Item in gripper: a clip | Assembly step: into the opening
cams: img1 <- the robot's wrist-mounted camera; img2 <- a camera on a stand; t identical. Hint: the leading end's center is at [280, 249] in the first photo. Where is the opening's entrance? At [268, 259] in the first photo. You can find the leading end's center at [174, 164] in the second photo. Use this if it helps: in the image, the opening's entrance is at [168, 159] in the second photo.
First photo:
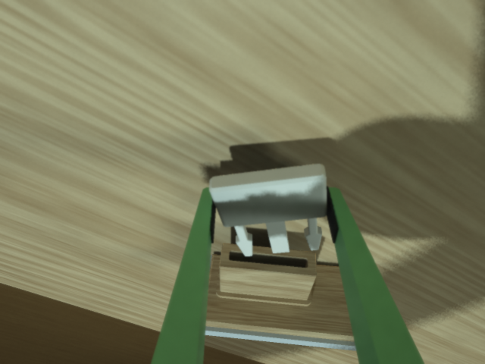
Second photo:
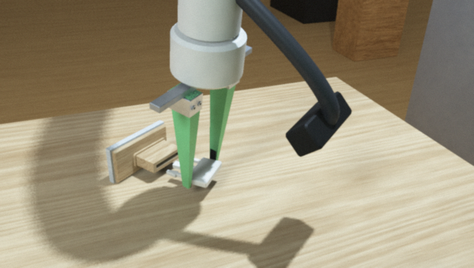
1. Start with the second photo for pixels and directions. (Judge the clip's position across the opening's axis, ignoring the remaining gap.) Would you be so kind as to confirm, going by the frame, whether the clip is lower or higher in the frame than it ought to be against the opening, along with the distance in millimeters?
Lower, 1.6 mm
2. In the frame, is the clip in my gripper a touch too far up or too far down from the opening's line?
down
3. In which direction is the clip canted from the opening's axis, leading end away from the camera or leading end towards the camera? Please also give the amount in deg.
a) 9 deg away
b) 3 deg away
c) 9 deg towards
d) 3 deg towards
c
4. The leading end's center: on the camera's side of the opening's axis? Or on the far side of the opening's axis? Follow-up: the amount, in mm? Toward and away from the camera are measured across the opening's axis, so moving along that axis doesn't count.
4.3 mm to the camera's side
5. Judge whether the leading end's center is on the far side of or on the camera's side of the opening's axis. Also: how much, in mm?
4.3 mm to the camera's side
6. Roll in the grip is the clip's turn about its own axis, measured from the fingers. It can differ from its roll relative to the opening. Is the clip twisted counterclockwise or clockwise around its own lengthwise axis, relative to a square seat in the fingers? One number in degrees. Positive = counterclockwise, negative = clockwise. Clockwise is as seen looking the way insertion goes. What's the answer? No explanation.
0
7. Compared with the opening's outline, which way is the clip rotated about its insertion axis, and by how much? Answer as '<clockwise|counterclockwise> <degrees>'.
counterclockwise 5
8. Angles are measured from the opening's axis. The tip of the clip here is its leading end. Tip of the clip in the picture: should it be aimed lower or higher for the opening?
higher
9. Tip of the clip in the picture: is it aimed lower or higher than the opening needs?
lower
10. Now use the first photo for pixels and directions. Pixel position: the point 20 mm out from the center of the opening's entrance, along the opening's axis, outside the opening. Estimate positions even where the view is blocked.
[272, 234]
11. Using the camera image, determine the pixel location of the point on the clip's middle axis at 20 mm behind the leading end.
[275, 221]
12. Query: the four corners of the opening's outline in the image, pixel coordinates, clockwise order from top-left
[229, 250], [307, 258], [308, 268], [228, 260]
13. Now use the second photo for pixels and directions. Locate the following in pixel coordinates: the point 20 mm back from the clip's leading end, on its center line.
[191, 168]
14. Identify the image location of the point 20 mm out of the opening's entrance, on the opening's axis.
[182, 166]
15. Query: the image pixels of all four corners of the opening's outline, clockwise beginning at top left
[156, 165], [179, 151], [179, 154], [156, 169]
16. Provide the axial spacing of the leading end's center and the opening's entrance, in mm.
12.4
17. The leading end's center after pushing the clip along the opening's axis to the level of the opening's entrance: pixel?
[165, 160]
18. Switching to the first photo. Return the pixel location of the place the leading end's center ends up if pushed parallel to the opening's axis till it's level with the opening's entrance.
[277, 263]
